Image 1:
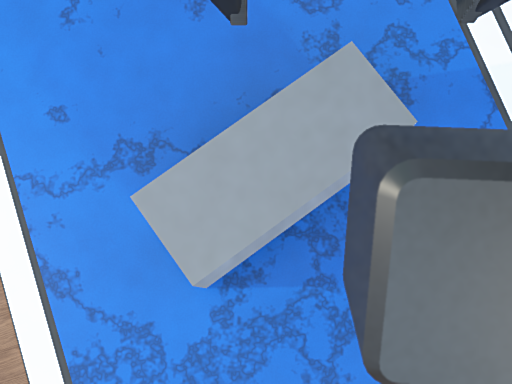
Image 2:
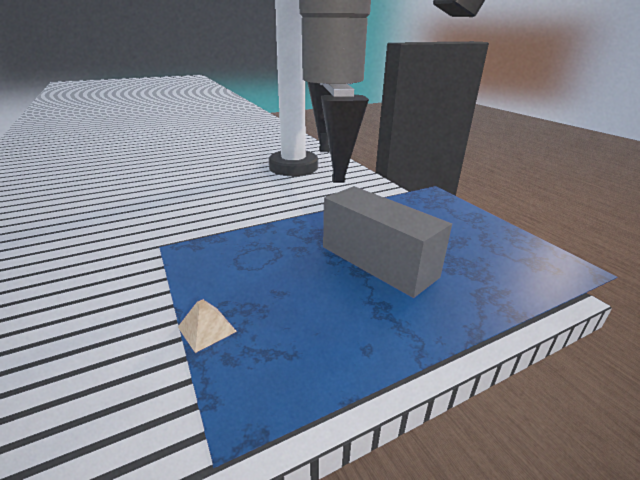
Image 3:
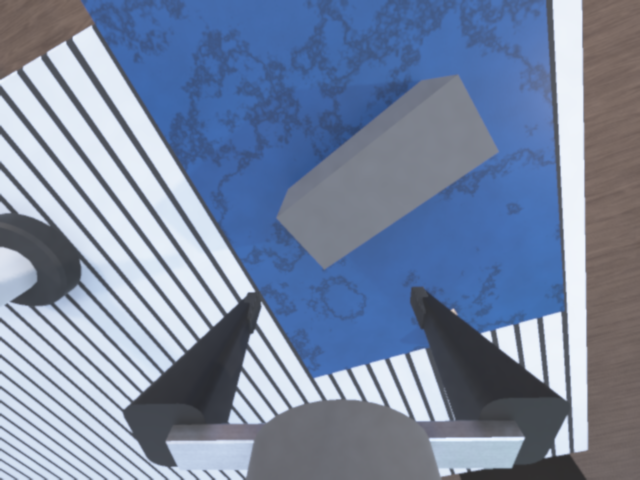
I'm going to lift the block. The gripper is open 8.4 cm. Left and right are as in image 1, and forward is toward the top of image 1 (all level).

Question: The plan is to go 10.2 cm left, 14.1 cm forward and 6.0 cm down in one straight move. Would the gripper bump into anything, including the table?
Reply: No.
